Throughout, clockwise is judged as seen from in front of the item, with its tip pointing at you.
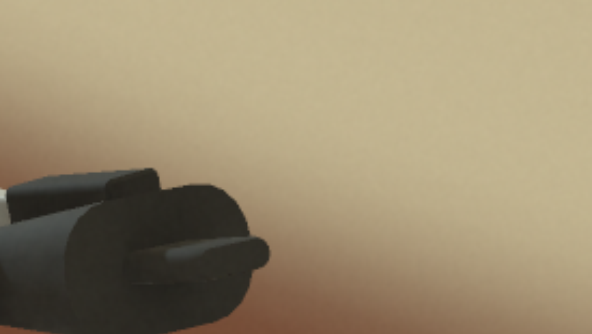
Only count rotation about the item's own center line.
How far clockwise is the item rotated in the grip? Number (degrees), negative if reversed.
4
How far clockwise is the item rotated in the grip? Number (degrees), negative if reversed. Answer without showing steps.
4
